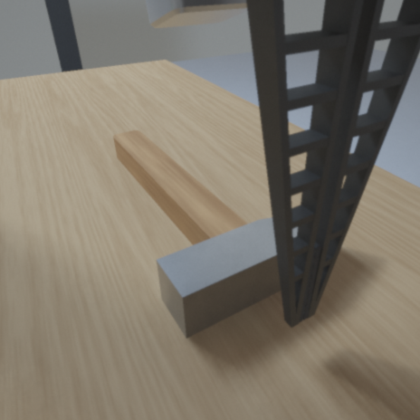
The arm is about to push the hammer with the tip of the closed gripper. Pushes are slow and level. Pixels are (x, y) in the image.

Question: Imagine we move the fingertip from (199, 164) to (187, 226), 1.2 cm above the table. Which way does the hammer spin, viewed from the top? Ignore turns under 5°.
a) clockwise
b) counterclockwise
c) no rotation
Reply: b
